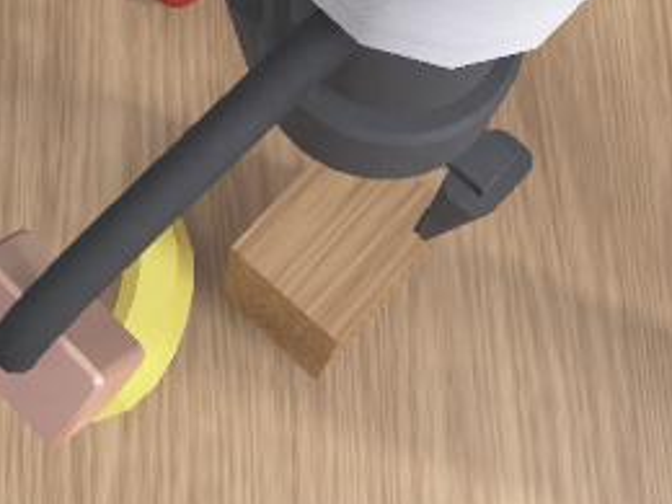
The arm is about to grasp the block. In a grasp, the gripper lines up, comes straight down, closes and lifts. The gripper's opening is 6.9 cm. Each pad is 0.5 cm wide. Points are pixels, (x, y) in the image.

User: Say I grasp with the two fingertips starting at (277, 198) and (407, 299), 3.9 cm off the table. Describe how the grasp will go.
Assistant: It's held firmly, and lifts cleanly.
